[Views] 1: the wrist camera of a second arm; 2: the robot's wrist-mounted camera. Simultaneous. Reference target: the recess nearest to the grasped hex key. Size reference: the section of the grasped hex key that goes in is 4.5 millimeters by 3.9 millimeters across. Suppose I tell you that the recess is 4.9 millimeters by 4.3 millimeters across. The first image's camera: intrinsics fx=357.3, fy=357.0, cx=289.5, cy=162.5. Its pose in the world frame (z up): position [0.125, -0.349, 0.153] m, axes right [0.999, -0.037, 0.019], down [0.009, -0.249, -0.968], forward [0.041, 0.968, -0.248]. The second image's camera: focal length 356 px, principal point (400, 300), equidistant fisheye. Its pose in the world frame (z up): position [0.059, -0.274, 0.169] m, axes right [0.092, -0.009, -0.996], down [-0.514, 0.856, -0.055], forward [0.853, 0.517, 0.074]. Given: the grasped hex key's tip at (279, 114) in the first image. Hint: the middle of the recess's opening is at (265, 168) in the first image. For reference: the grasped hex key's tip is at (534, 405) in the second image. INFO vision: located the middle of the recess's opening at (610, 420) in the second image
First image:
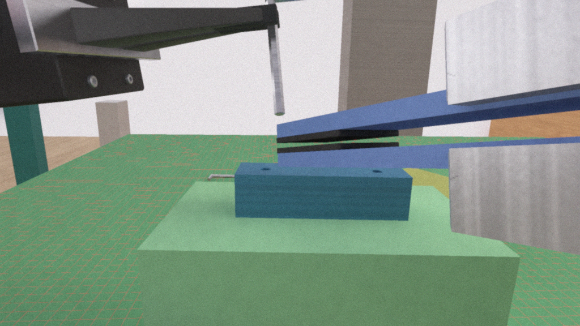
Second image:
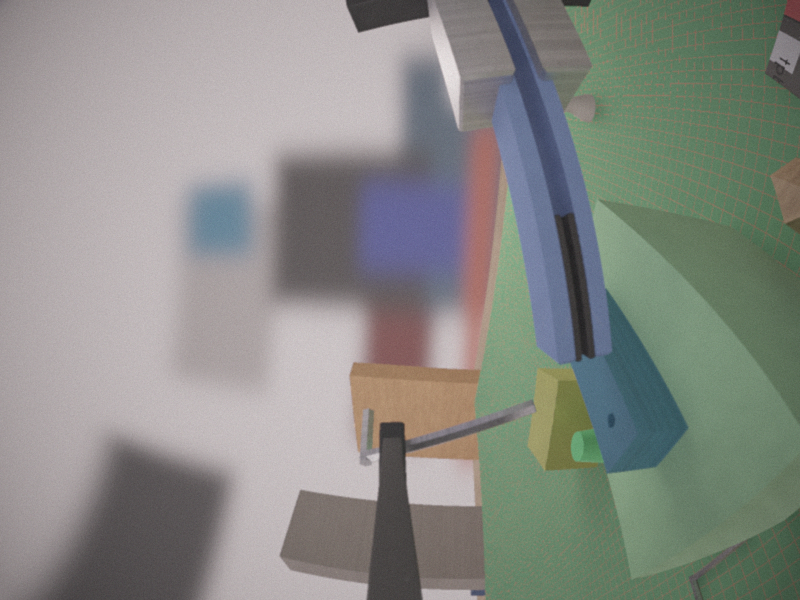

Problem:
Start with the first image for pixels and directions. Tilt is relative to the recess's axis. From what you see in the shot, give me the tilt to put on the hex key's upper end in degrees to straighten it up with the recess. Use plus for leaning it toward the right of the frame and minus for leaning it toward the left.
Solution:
5°
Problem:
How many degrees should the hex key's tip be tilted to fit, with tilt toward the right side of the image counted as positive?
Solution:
-5°
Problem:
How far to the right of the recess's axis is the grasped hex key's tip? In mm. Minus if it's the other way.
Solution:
5.9
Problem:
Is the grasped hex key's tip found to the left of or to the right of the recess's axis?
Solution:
right
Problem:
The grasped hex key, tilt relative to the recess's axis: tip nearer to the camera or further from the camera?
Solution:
nearer
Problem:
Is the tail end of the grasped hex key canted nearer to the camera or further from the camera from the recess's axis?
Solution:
further
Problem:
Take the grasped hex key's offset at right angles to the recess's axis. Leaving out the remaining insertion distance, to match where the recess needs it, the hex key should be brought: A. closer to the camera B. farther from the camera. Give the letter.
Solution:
B
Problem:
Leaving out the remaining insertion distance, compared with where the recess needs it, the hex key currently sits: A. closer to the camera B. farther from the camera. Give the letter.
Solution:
A
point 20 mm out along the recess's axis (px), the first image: (265, 123)
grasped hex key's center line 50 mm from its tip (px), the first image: (270, 7)
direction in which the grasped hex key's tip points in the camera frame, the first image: [0.08, 0.98, -0.19]
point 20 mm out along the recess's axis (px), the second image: (550, 423)
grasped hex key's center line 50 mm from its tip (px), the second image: (377, 454)
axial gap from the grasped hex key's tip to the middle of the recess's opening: 23.7 mm
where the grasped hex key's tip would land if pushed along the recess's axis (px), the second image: (605, 404)
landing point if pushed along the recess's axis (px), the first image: (279, 169)
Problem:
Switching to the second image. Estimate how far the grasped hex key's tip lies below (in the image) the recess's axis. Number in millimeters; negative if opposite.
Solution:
-5.0
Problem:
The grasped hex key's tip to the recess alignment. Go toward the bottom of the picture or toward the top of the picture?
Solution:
down
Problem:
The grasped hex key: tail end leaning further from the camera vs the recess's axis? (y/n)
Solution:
yes
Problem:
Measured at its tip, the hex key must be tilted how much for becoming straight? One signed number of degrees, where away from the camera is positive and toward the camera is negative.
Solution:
+17°
